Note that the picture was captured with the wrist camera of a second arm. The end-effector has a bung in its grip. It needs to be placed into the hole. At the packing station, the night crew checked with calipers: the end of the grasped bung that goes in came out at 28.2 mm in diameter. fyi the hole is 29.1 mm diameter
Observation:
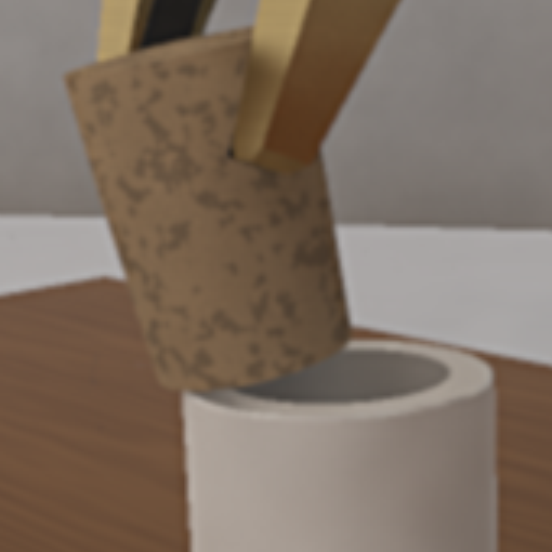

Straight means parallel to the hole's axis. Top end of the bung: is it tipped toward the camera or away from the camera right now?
toward
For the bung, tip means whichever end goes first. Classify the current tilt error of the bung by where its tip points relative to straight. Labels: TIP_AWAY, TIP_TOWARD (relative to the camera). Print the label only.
TIP_AWAY
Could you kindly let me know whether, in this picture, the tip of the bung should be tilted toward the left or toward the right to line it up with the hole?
The tip should be tilted toward the left.
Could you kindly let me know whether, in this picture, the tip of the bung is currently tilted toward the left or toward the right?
The tip is tilted toward the right.
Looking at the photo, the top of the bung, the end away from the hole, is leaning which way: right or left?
left
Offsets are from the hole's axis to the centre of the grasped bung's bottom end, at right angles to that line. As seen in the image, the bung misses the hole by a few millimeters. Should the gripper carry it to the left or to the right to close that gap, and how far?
To the right, 11 mm
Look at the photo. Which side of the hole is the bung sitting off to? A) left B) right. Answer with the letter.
A
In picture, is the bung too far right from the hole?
No
